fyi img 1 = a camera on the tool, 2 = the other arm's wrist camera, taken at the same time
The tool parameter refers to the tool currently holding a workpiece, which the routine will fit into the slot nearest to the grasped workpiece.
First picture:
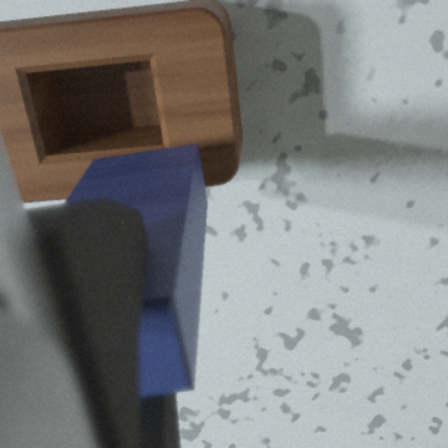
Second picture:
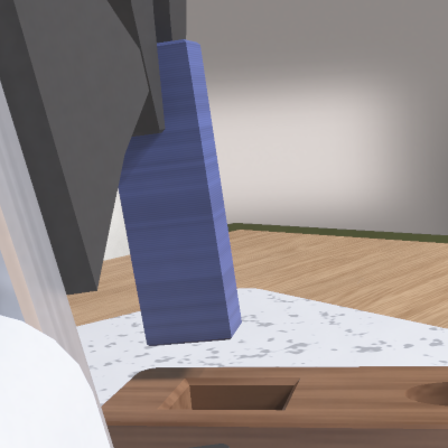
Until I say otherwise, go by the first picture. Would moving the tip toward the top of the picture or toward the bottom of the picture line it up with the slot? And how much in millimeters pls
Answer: up, 14.7 mm
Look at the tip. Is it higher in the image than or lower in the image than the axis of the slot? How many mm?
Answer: lower, 14.7 mm
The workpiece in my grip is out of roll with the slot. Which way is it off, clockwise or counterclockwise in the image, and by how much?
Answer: Counterclockwise, by 2.3°.
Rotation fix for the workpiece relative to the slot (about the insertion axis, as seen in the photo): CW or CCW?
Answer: CW
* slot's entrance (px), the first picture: (94, 111)
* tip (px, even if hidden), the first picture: (151, 180)
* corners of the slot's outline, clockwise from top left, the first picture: (23, 74), (149, 61), (162, 146), (44, 157)
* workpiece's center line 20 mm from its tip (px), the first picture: (143, 206)
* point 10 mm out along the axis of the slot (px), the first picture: (85, 120)
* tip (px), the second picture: (195, 335)
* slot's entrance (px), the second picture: (231, 392)
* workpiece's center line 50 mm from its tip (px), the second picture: (169, 175)
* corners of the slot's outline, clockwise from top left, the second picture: (188, 379), (293, 379), (279, 407), (165, 407)
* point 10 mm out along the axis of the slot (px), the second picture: (228, 360)
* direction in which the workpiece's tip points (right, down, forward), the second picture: [0.13, 0.96, 0.25]
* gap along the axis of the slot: 12.6 mm
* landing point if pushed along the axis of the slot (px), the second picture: (199, 374)
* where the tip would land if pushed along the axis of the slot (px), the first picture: (158, 165)
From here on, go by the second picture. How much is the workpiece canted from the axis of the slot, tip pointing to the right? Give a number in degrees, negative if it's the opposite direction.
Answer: 3.6
